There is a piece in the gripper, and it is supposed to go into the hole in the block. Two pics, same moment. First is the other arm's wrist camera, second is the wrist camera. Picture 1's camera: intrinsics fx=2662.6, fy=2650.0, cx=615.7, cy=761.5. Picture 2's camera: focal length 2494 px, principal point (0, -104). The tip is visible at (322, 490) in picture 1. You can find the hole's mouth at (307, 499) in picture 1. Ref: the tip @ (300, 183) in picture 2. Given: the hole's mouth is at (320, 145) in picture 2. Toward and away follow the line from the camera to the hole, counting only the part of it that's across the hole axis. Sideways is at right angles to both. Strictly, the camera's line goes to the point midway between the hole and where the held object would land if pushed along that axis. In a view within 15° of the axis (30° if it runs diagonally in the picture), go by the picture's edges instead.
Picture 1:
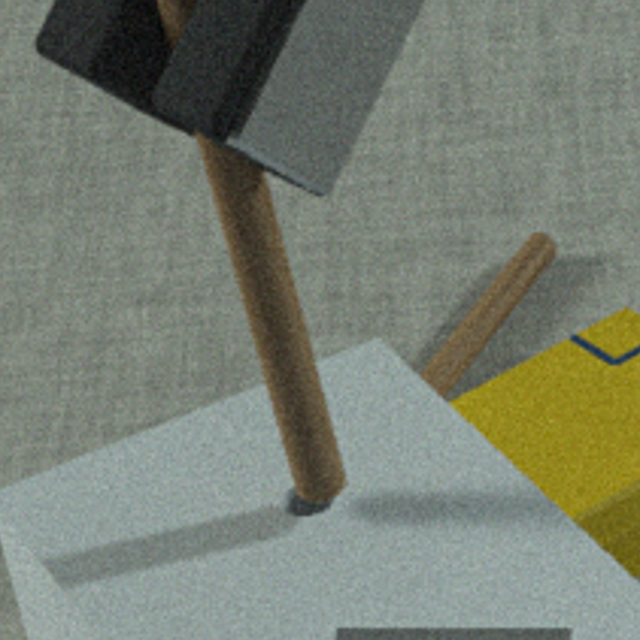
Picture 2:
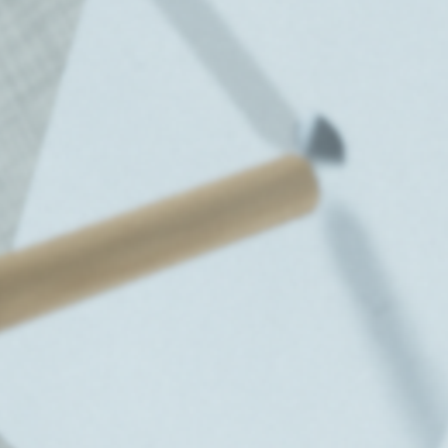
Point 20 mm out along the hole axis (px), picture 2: (88, 266)
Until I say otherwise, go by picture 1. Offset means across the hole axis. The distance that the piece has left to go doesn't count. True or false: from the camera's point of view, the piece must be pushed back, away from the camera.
True
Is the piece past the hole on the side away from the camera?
No
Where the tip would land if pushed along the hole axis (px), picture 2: (319, 173)
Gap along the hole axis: 2 mm
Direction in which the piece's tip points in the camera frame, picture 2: [0.73, -0.16, 0.67]
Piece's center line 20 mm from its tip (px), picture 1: (260, 262)
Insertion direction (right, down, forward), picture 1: [0.06, 0.72, 0.69]
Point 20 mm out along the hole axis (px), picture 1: (268, 282)
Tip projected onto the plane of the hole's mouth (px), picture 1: (325, 508)
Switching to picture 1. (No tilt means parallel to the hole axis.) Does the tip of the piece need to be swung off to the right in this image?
No.
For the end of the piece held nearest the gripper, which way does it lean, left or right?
left
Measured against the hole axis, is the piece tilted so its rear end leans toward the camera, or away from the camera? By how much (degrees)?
Away, 5 deg
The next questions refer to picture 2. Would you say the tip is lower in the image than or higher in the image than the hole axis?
Lower
